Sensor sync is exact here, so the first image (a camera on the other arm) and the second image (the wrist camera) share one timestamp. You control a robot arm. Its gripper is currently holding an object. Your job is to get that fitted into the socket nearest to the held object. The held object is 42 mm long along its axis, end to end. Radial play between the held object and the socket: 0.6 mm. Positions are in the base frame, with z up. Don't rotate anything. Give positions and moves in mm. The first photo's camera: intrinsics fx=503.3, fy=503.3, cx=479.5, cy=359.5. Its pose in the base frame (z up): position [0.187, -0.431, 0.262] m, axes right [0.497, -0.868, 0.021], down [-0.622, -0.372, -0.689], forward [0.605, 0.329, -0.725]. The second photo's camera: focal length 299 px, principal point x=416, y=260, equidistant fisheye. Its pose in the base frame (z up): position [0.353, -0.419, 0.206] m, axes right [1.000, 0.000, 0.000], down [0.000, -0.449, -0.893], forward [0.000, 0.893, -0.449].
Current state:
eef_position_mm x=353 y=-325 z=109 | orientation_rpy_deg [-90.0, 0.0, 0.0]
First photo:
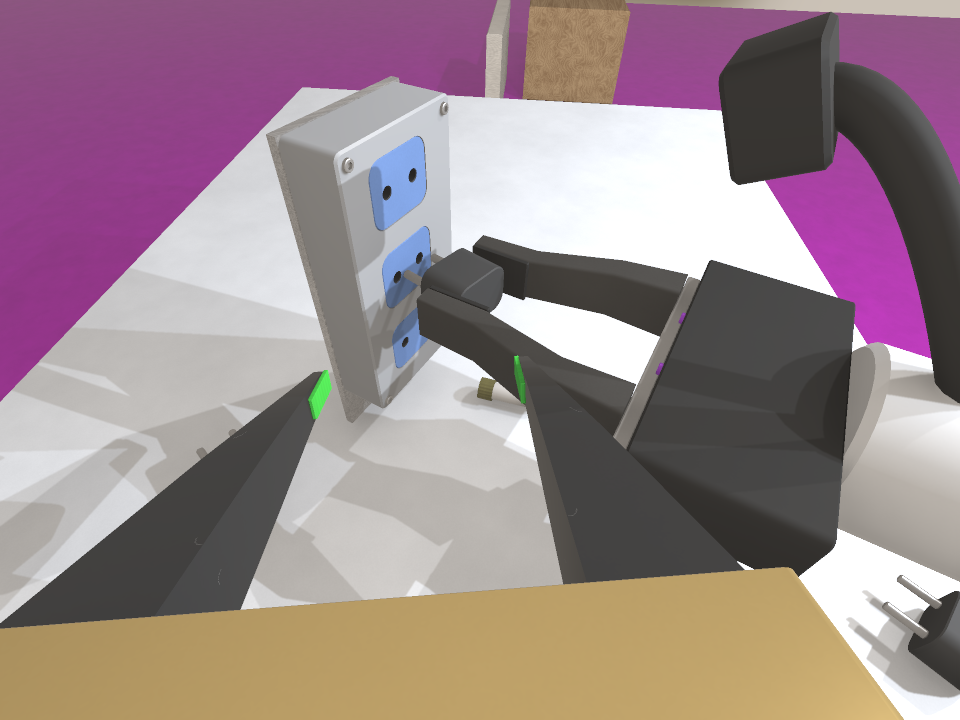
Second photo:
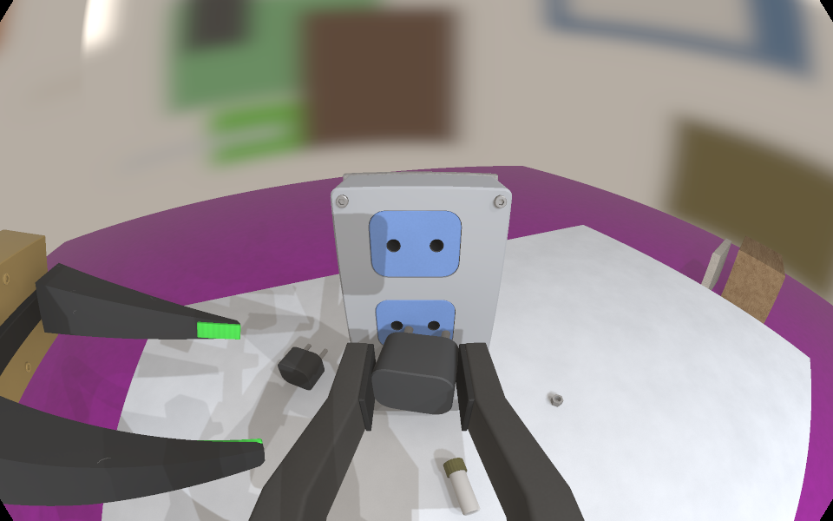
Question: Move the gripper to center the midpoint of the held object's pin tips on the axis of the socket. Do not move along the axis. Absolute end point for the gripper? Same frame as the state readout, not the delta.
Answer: x=347 y=-325 z=111
